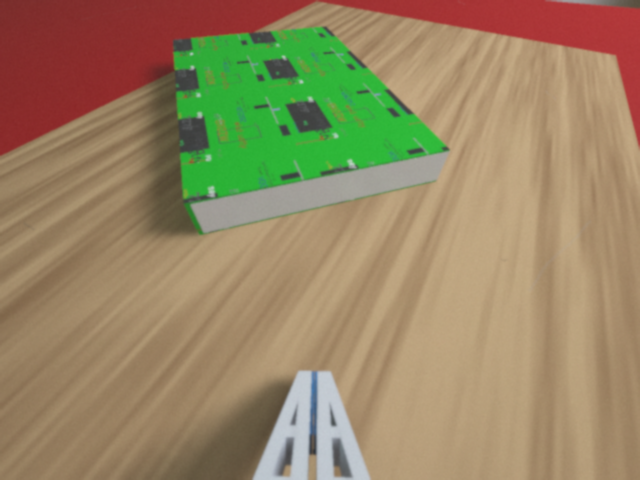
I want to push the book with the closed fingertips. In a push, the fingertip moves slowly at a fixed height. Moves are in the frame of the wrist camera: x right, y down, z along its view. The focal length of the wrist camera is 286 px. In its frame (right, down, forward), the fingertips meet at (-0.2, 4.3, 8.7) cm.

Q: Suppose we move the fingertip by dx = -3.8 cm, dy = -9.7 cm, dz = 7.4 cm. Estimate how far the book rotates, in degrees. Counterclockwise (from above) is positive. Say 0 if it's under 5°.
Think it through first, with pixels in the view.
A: The push goes from (314, 379) to (249, 143).
In the view, it goes mostly up.
The center of mass is at (282, 98). Projected to the push's height, it's at (282, 105).
The push's line passes left of the center of mass.
Pushing up, left of the center of mass, turns it clockwise.
Answer: -12
